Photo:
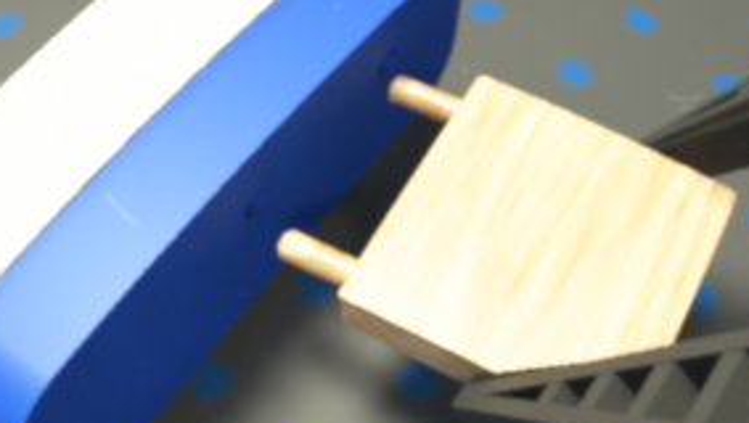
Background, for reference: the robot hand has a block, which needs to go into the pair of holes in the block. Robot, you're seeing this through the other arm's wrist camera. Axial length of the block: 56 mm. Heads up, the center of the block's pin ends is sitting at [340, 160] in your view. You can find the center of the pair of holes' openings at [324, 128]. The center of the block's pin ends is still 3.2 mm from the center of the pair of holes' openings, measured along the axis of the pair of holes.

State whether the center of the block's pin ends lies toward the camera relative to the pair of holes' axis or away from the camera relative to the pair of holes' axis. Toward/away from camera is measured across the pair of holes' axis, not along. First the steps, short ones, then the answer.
Leading end at [340, 160], pair of holes at [324, 128]
Gap along the axis ≈ 3.2 mm
Pushed straight in, it lands at [323, 151]
Its miss has a component of 10.5 px away from the camera
Scale that way ≈ 2.42 px/mm
Offset = 10.5 / 2.42 = 4.3 mm
=> Away
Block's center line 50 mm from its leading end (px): [641, 300]
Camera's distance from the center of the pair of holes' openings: 14.5 cm
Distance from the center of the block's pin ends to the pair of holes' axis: 5.3 mm
